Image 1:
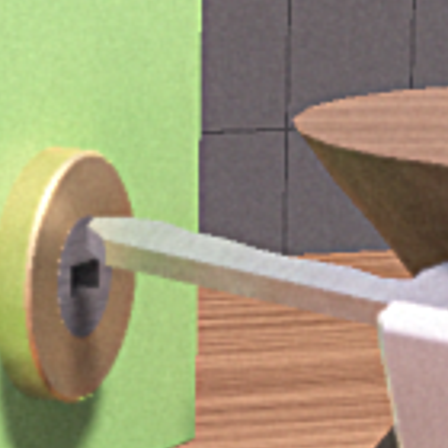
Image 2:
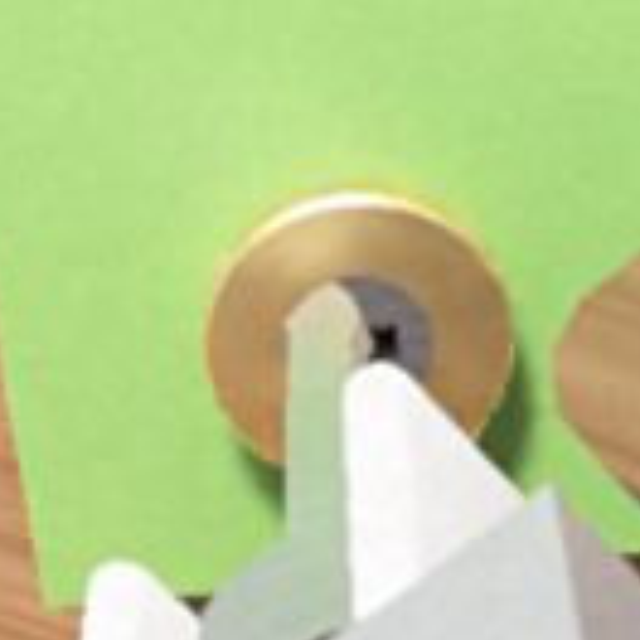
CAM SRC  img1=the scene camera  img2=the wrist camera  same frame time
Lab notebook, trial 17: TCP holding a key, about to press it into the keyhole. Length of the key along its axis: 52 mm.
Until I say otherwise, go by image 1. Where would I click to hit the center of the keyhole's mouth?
(84, 277)
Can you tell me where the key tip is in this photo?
(92, 233)
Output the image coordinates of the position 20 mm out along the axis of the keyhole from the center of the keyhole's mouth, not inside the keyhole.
(268, 294)
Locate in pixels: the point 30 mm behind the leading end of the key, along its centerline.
(367, 295)
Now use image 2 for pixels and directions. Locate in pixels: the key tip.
(330, 301)
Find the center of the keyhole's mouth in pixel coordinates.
(358, 347)
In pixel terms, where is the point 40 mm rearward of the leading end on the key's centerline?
(337, 596)
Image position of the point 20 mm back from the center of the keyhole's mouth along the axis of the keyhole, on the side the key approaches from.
(364, 453)
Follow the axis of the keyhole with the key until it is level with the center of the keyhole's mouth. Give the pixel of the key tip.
(330, 293)
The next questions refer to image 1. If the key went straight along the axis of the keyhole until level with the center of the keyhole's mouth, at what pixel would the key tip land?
(77, 231)
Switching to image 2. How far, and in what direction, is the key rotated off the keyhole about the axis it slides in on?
17 degrees counterclockwise
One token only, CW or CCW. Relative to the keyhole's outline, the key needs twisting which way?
CW
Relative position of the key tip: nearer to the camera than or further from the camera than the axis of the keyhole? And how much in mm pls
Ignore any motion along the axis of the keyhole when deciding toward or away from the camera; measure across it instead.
Nearer, 4.6 mm
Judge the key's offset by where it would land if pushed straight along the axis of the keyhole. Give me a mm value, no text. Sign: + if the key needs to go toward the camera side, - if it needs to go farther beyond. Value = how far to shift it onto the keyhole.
-4.6
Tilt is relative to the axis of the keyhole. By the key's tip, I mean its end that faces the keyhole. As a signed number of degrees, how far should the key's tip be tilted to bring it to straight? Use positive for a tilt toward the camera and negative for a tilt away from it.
-7°
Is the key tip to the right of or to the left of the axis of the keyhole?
Left
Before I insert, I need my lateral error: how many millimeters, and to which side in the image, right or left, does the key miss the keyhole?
2.0 mm, left
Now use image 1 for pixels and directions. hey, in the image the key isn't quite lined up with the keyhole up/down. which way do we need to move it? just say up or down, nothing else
down
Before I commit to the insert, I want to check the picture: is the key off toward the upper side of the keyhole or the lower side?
It's off toward the upper side in the picture.
